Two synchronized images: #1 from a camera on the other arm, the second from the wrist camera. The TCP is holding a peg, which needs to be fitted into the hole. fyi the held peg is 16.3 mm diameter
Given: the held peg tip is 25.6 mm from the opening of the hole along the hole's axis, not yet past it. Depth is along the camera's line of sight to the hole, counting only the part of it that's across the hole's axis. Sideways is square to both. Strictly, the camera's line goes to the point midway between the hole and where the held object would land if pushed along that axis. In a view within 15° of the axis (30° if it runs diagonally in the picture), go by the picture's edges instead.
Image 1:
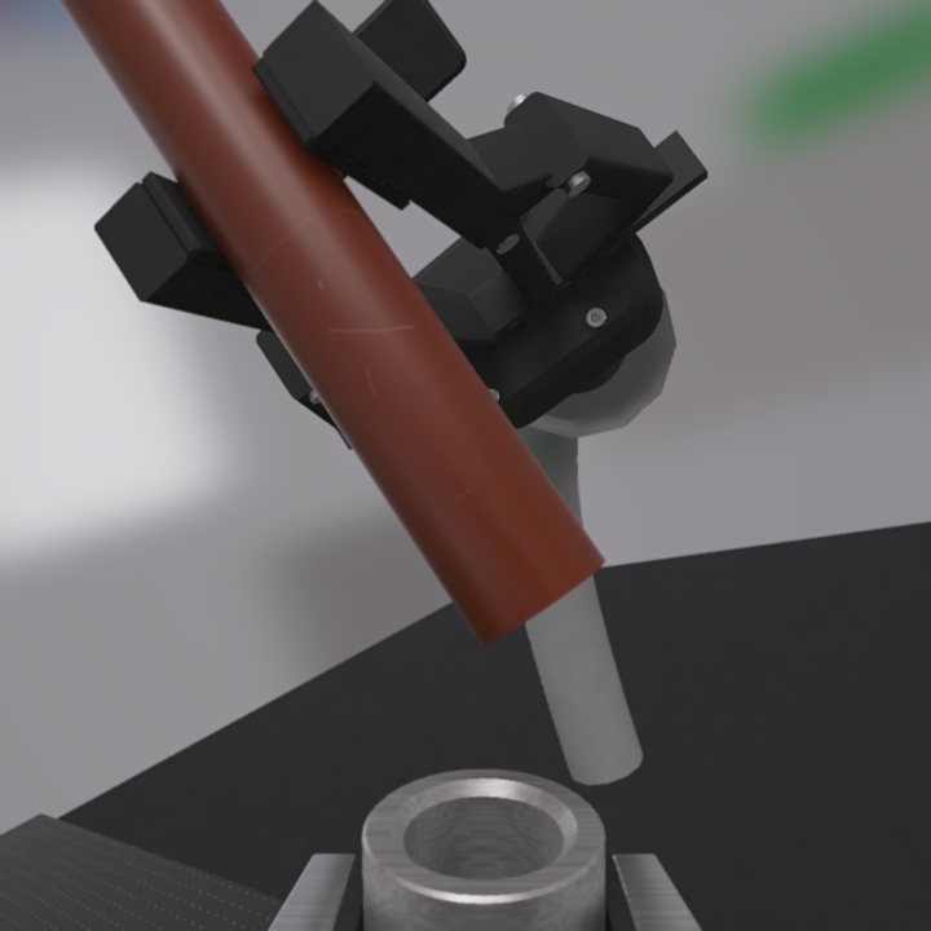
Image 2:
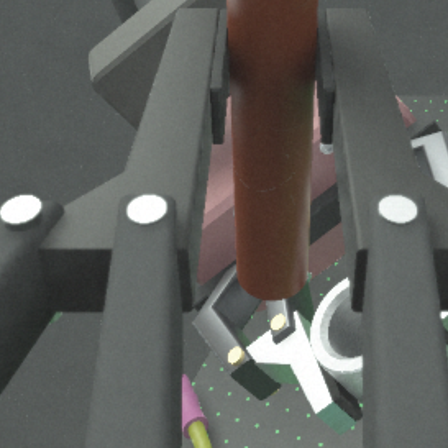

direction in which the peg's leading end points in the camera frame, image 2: [0.00, 0.85, 0.52]
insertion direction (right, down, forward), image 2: [0.57, 0.70, 0.43]
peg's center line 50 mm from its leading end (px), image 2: (272, 91)
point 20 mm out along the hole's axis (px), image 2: (310, 272)
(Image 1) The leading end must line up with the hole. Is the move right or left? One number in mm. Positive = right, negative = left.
-6.7
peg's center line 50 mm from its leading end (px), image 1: (297, 237)
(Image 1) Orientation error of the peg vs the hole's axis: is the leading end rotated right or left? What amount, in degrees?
right, 34°
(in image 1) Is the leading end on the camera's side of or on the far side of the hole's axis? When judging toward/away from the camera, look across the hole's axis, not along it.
camera's side
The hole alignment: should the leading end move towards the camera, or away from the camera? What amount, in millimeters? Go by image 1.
away, 1.1 mm
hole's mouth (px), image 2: (355, 318)
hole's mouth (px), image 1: (483, 823)
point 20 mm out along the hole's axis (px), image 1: (481, 648)
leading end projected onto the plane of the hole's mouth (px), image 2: (332, 331)
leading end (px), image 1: (542, 601)
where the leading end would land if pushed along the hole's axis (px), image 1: (543, 829)
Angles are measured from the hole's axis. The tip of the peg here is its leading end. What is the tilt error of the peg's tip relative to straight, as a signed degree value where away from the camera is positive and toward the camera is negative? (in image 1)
-9°
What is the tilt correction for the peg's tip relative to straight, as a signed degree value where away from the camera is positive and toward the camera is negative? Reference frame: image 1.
+9°
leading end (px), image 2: (272, 271)
